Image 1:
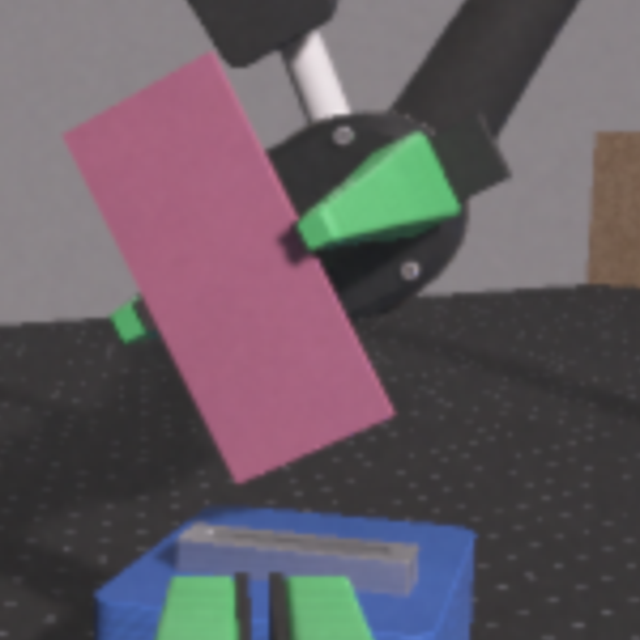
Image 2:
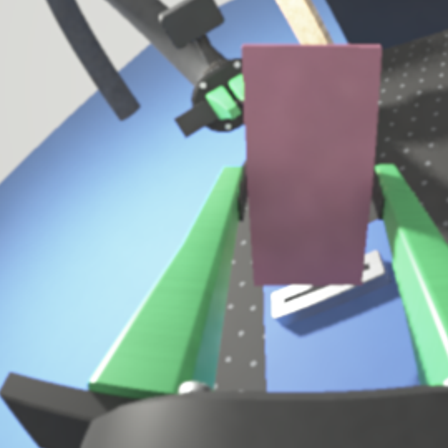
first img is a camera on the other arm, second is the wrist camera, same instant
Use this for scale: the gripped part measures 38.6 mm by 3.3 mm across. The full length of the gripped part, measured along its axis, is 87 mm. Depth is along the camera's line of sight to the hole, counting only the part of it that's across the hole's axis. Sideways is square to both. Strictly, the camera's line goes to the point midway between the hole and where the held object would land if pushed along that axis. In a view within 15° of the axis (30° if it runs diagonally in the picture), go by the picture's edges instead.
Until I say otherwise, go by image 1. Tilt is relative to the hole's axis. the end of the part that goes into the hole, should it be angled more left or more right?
left
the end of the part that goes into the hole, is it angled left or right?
right
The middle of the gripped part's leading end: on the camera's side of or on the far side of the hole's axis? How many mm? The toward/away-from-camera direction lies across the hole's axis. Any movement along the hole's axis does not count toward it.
12.8 mm to the far side
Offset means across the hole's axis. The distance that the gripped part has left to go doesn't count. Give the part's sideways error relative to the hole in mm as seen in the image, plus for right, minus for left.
+2.9 mm
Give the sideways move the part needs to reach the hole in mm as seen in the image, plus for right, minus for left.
-2.9 mm
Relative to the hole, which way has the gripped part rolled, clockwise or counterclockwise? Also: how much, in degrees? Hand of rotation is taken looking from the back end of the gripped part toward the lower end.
3° clockwise
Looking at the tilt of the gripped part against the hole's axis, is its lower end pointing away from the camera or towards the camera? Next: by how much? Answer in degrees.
2° towards
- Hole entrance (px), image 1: [297, 541]
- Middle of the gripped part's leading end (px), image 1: [314, 449]
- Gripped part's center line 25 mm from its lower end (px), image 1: [263, 347]
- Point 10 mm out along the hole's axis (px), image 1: [299, 494]
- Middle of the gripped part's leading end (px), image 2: [308, 283]
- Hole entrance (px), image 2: [325, 284]
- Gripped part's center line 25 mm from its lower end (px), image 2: [309, 229]
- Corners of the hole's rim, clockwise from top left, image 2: [282, 298], [368, 262], [370, 268], [282, 305]
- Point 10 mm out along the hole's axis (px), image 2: [314, 270]
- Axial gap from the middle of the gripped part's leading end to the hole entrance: 17.3 mm
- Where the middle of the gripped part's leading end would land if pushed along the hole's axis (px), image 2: [328, 308]
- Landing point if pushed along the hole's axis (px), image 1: [311, 527]
